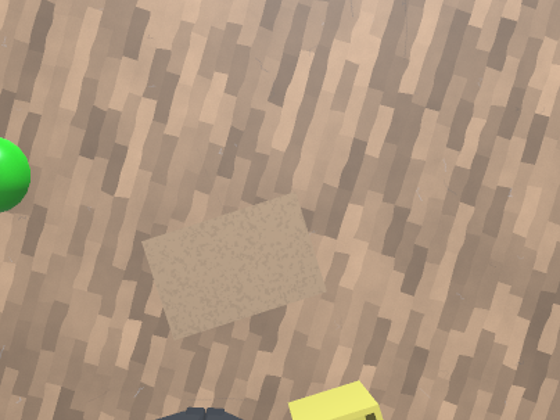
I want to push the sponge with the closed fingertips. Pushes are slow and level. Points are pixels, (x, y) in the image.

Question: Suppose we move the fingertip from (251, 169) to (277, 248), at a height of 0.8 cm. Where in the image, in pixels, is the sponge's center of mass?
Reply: (234, 264)

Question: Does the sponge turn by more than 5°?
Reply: Yes.
